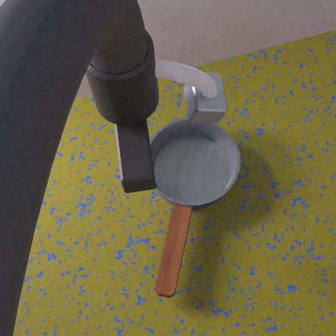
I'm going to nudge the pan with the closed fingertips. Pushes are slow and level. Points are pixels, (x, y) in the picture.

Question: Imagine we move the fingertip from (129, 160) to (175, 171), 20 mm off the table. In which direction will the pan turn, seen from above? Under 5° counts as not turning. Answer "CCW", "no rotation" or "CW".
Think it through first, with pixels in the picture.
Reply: In the picture, it goes mostly right.
The center of mass is at (190, 174).
The push's line passes through the center of mass.
Pushing right, through the center of mass, slides it with almost no turn.
Answer: no rotation
